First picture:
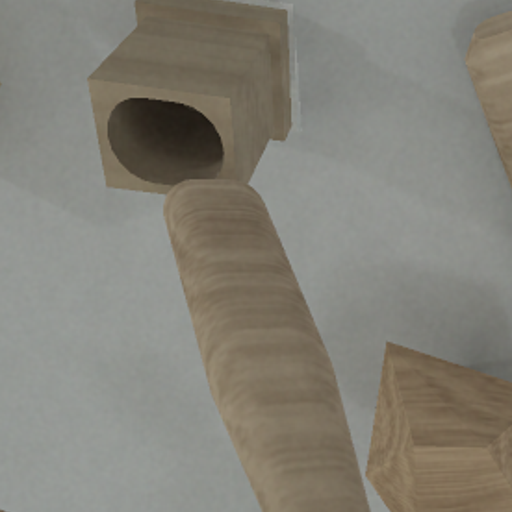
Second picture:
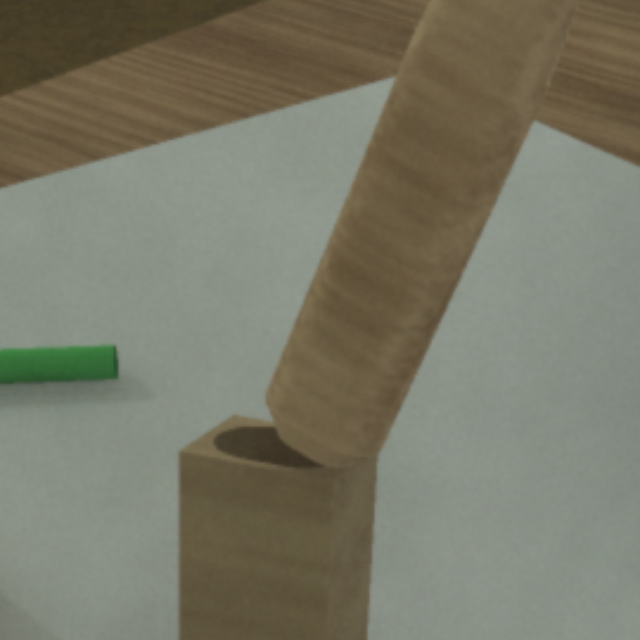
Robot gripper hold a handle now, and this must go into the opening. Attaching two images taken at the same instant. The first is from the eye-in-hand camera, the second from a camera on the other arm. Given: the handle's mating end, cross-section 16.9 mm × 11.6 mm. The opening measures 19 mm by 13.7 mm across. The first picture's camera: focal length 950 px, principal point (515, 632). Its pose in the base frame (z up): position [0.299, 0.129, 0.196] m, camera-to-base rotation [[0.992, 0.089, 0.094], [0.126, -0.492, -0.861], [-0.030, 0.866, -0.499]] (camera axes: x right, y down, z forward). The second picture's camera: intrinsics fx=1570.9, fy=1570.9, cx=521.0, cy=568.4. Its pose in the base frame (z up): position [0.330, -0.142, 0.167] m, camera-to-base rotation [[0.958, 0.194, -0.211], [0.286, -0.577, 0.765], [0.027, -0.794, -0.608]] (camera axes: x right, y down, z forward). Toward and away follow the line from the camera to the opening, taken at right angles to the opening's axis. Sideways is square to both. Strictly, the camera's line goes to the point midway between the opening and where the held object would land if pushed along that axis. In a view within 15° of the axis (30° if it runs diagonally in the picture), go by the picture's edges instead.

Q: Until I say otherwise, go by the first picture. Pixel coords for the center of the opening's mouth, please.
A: (166, 144)

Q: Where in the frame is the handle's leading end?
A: (212, 203)

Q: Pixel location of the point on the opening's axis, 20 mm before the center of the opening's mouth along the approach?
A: (133, 192)

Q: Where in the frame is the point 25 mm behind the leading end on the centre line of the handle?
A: (236, 274)

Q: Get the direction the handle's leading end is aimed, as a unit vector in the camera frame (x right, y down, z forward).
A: [-0.34, -0.71, 0.61]

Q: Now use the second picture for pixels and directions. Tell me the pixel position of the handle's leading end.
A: (313, 446)

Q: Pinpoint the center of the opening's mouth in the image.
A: (281, 446)

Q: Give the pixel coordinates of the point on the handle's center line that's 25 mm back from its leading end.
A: (384, 283)

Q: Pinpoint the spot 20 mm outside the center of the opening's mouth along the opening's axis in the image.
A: (285, 306)

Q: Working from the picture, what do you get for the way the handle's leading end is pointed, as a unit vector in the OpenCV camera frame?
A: [-0.42, 0.78, 0.46]

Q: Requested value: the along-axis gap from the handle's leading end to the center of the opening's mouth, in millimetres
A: 3.9

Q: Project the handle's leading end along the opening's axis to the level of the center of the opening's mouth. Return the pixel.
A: (312, 473)

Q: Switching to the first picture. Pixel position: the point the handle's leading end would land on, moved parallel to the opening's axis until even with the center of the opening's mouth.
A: (217, 194)

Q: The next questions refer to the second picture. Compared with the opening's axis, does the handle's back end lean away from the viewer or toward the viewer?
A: toward

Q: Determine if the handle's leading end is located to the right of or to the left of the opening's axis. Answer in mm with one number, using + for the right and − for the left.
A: 4.3

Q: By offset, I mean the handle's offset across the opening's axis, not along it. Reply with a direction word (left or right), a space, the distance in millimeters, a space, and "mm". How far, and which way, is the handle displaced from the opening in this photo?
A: right 4.3 mm

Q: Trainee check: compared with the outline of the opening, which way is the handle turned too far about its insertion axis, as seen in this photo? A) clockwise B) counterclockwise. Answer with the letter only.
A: A

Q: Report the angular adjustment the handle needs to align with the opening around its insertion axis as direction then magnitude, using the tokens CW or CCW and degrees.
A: CCW 2

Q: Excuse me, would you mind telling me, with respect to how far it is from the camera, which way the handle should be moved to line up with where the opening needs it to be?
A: Farther from the camera
